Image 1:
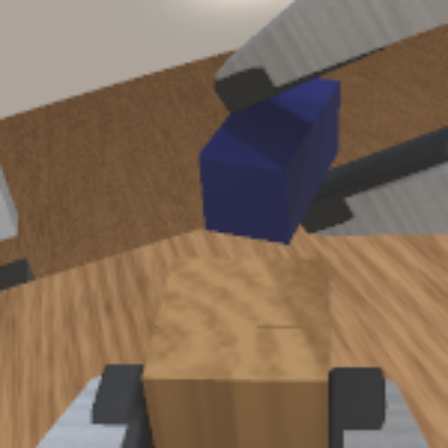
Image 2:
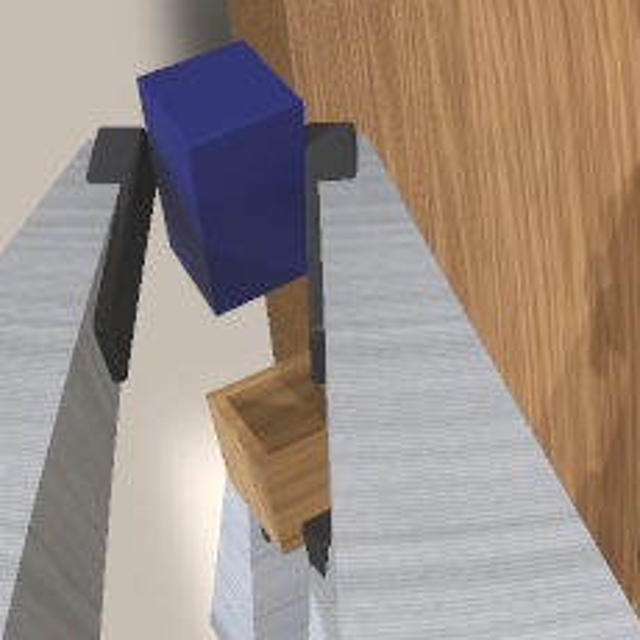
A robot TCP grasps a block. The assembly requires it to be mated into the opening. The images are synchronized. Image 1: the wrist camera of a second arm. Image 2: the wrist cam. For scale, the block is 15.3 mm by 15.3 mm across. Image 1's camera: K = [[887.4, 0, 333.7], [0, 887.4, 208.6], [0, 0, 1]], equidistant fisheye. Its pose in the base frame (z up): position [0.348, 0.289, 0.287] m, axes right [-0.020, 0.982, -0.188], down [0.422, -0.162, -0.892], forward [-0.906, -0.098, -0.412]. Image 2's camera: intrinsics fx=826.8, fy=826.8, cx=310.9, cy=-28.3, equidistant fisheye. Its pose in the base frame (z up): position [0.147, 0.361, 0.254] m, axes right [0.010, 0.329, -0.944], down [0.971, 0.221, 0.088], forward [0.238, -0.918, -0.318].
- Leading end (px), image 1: (243, 201)
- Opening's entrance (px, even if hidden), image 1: (254, 320)
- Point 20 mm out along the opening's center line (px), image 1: (263, 242)
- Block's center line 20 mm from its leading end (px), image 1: (281, 142)
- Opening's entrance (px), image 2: (289, 405)
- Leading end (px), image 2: (238, 261)
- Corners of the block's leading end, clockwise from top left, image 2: (170, 248), (258, 209), (310, 273), (216, 318)
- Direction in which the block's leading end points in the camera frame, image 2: [0.02, 0.86, 0.51]
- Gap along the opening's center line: 28.9 mm
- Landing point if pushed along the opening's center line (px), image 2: (266, 397)
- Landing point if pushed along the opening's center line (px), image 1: (225, 307)

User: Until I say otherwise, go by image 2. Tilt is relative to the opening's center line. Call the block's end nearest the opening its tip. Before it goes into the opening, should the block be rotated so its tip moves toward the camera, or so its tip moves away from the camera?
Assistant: It should be rotated so its tip moves toward the camera.

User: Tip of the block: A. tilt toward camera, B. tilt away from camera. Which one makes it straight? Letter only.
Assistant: A

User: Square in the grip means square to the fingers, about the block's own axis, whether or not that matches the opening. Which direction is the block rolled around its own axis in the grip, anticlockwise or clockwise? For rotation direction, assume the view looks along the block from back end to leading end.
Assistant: Anticlockwise

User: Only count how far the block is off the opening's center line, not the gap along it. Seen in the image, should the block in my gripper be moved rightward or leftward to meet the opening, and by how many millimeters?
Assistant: Rightward, 3.5 mm

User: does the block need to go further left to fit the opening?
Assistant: no

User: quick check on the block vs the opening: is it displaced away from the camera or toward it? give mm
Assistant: away from the camera, 2.9 mm

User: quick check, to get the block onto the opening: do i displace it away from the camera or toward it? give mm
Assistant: toward the camera, 2.9 mm
